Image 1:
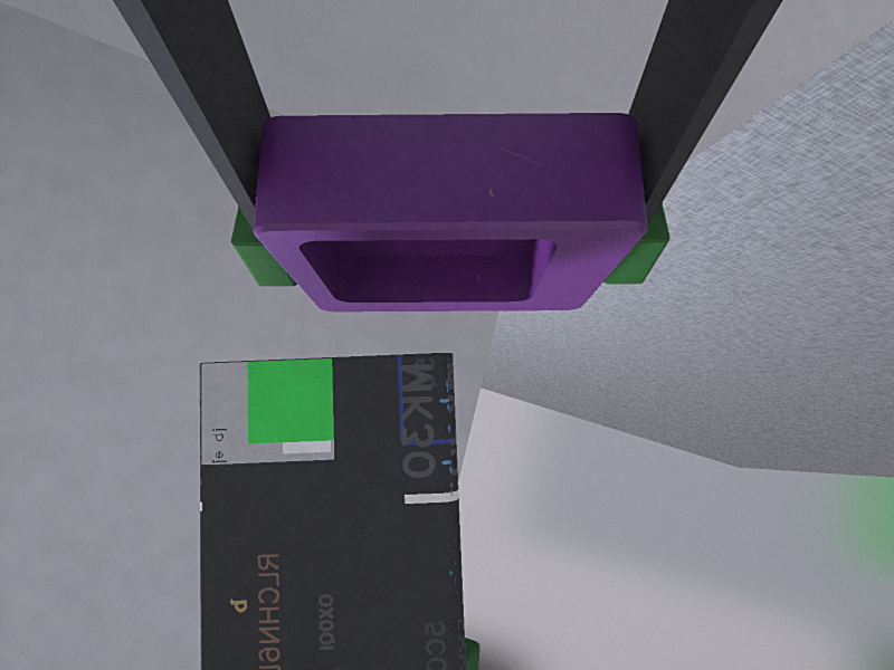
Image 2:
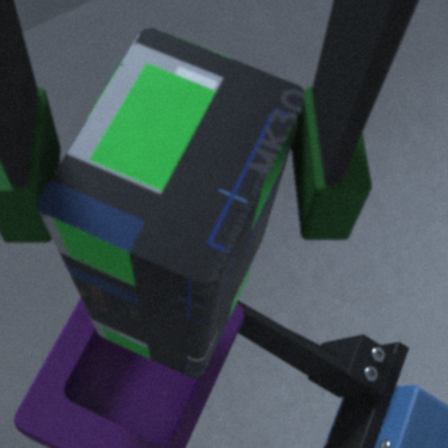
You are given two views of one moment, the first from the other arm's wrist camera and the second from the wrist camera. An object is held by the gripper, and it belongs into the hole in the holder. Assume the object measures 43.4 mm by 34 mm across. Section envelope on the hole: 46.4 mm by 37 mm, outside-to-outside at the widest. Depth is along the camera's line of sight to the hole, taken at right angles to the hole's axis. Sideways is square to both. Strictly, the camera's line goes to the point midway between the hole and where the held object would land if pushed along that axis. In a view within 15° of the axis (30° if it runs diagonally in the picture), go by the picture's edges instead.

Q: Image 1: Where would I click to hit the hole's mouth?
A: (431, 276)
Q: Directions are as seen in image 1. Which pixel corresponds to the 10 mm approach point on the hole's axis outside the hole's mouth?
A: (430, 322)
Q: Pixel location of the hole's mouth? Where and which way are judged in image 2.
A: (146, 355)
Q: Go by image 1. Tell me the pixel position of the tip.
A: (343, 360)
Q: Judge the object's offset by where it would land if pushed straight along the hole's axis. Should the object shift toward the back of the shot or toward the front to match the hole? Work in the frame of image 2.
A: Toward the front
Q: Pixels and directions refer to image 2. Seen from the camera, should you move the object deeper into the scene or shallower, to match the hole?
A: Shallower
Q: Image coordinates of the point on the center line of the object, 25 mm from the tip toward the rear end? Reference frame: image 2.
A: (178, 261)
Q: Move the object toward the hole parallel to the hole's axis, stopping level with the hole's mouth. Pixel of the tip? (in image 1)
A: (347, 276)
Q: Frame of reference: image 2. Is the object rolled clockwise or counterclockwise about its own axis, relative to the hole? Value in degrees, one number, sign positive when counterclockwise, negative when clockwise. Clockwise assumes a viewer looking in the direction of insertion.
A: -0.1
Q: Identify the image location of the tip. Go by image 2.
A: (178, 292)
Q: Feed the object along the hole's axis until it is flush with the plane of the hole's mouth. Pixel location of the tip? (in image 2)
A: (170, 308)
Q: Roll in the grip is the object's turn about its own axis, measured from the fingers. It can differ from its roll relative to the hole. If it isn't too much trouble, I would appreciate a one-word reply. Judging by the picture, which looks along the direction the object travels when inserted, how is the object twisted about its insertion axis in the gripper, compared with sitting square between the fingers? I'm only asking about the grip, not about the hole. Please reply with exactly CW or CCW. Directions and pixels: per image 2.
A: CW
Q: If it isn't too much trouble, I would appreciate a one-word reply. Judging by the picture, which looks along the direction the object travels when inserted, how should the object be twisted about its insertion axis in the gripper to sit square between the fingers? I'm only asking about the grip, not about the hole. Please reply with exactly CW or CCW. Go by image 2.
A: CCW
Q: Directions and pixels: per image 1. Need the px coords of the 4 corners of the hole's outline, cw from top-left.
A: (293, 240), (561, 239), (530, 301), (337, 302)
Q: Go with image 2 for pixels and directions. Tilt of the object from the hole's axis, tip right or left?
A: right
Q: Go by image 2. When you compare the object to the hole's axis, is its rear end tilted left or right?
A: left
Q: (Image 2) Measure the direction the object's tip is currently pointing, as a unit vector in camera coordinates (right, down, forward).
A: [-0.02, 0.31, 0.95]
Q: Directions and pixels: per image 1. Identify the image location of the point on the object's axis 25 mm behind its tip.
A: (346, 488)
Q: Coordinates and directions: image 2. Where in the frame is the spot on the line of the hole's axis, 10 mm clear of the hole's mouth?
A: (150, 349)
